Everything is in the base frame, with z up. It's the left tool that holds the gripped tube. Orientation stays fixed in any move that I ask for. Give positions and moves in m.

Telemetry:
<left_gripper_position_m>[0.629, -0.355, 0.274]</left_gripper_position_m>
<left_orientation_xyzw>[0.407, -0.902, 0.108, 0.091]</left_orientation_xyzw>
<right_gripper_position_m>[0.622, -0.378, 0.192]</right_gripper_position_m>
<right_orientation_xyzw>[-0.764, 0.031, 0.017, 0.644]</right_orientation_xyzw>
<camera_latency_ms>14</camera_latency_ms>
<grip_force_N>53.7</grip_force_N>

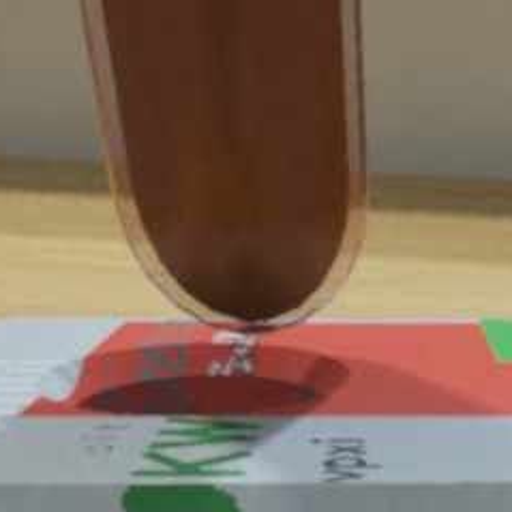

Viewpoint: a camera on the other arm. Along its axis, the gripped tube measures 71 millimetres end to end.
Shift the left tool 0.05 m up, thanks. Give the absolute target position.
[0.629, -0.355, 0.324]
